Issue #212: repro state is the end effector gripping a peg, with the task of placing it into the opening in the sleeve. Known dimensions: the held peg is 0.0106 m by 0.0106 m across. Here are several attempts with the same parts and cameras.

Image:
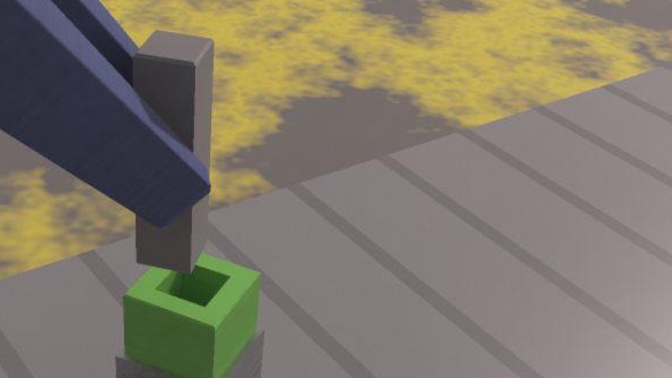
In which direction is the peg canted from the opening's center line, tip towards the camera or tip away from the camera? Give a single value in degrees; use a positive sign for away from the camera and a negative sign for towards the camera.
0

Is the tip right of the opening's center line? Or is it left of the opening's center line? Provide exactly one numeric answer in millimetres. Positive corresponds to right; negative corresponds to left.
-4.2

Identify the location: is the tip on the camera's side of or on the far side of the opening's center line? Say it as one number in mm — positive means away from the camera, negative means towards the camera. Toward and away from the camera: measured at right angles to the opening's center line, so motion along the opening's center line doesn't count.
-5.7
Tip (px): (172, 254)
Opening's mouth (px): (193, 282)
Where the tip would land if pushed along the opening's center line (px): (171, 300)

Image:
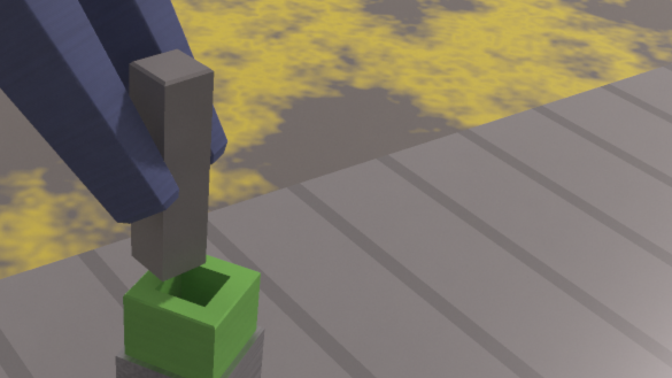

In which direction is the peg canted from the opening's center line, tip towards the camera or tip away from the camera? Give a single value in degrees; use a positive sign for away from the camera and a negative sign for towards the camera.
-1

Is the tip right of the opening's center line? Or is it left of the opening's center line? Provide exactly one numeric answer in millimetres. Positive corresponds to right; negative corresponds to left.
-5.0

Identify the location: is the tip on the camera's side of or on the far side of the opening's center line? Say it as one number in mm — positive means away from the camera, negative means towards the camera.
1.9
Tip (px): (168, 261)
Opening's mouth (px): (193, 282)
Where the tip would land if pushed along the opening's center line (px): (168, 276)
